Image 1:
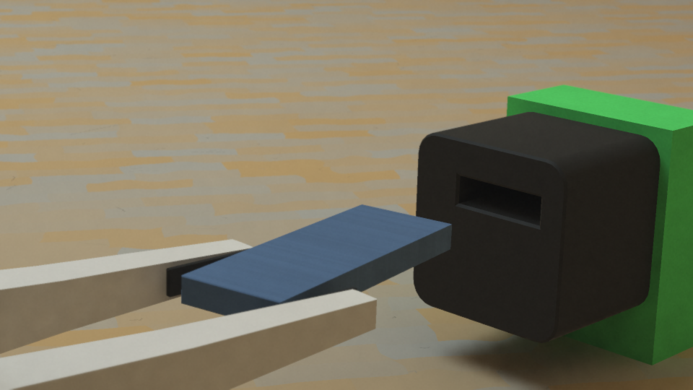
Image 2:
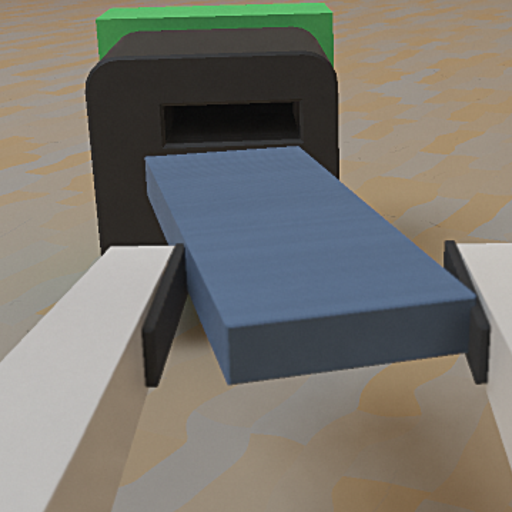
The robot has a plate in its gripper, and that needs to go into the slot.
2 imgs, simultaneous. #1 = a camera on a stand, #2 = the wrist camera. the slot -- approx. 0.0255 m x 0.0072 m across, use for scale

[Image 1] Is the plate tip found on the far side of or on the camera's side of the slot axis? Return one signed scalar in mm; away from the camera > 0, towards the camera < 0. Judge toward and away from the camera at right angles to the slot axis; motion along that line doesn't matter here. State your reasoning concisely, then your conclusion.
Leading end at x=405, y=226, slot at x=497, y=200
Gap along the axis ≈ 32.2 mm
Pushed straight in, it lands at x=493, y=201
Its miss has a component of 3.9 px away from the camera
Scale that way ≈ 3.1 px/mm
Offset = 3.9 / 3.1 = 1.3 mm
Answer: 1.3
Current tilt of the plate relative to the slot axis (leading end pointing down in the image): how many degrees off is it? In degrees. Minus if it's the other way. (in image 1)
-4
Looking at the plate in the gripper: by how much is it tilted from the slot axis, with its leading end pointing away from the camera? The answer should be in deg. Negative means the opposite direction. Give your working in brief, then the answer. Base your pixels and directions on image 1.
If it were straight, the plate would be seen about 44° from end-on
It's seen about 34° from end-on
Its back end leans 44 - 34 = 10° towards the camera, so its leading end points away from the camera
Answer: 10
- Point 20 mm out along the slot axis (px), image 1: x=444, y=215
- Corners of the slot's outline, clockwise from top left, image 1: x=458, y=176, x=539, y=197, x=538, y=226, x=457, y=203
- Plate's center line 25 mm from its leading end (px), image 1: x=347, y=251
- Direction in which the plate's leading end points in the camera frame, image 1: [0.54, -0.21, 0.81]
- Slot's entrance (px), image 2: x=232, y=123
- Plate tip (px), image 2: x=223, y=169
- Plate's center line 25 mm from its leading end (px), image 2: x=257, y=213
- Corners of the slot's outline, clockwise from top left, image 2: x=163, y=106, x=299, y=102, x=300, y=139, x=165, y=144
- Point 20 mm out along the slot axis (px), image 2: x=231, y=148
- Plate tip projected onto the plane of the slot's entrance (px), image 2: x=226, y=126
